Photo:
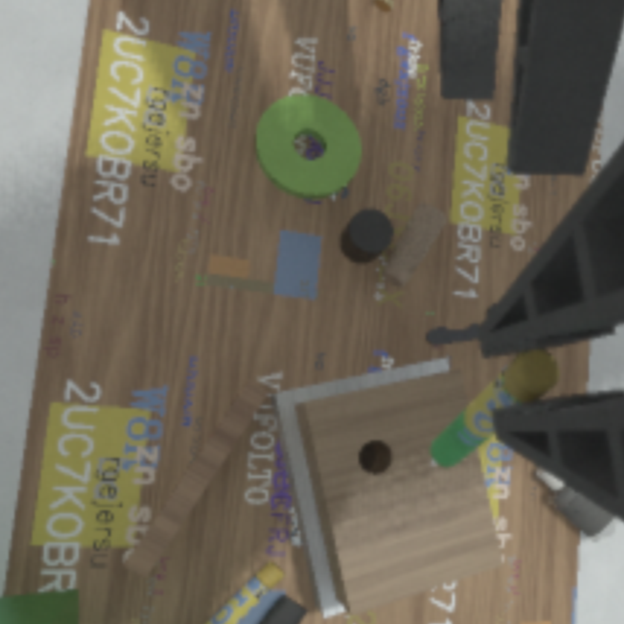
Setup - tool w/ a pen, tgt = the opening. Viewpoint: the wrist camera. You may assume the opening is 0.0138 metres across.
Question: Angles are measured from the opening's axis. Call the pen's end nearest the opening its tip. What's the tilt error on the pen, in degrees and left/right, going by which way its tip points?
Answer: 3° right
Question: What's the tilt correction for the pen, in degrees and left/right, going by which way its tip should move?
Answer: 3° left
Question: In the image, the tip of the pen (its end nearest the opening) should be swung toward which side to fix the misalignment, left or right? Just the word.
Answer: left
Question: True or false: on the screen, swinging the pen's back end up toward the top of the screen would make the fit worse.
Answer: True
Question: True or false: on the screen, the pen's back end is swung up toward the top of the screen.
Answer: True
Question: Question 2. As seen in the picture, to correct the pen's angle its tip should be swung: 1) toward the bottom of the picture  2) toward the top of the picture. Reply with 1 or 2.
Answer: 2
